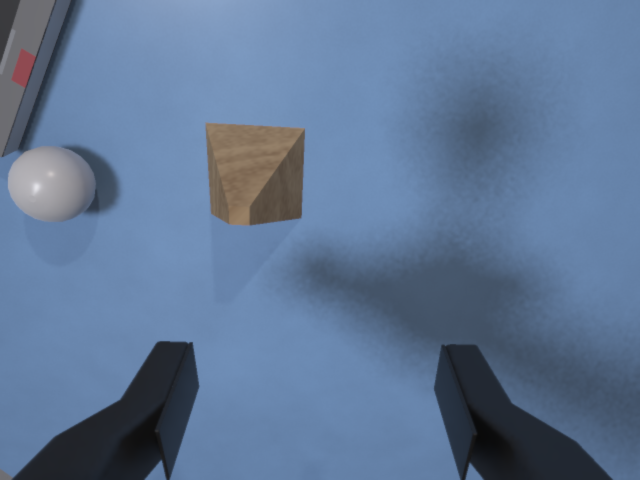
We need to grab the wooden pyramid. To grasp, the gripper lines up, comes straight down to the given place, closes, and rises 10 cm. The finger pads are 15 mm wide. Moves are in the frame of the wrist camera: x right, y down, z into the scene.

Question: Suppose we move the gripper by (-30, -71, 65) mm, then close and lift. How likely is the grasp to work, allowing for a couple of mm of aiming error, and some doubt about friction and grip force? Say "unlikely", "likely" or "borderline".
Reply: borderline
